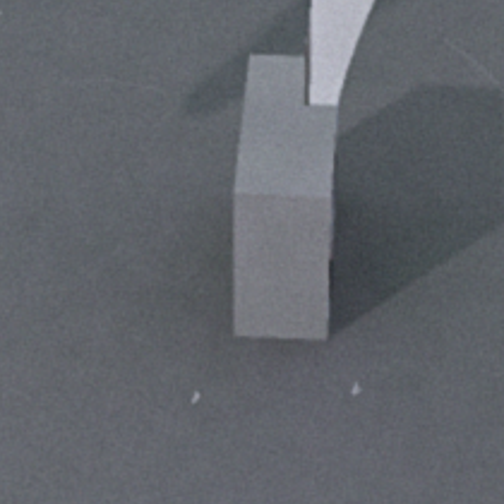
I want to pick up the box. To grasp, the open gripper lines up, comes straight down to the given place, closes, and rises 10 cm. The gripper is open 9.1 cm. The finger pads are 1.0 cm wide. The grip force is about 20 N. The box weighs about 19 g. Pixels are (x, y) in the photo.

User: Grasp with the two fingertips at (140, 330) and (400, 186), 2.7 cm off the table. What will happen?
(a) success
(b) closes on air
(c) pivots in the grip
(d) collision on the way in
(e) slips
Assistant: e
